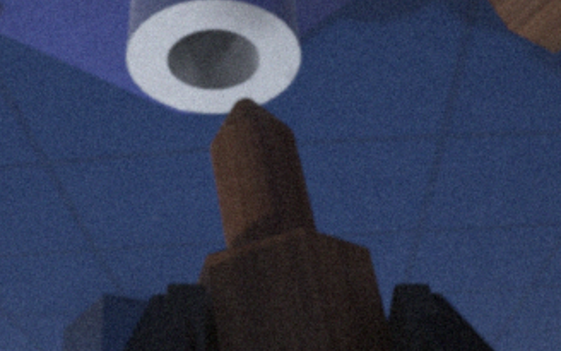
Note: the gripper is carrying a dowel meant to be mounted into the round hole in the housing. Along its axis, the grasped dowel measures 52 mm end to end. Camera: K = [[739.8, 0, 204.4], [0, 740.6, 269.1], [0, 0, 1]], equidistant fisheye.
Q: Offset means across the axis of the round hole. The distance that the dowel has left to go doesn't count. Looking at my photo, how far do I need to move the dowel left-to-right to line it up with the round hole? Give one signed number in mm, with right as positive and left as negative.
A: -4.9 mm

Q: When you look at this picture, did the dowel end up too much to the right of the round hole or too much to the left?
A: right

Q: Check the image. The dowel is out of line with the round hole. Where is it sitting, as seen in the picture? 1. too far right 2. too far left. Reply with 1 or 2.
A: 1

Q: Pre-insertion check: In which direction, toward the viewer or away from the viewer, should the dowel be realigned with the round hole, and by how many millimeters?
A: Toward the viewer, 0.8 mm

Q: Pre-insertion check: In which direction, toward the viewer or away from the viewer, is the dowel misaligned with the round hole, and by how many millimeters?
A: Away from the viewer, 0.8 mm

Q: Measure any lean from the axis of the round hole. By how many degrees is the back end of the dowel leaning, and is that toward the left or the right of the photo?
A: 7.7°, toward the right.

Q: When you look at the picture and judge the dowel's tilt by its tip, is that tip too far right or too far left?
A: The tip is too far left.
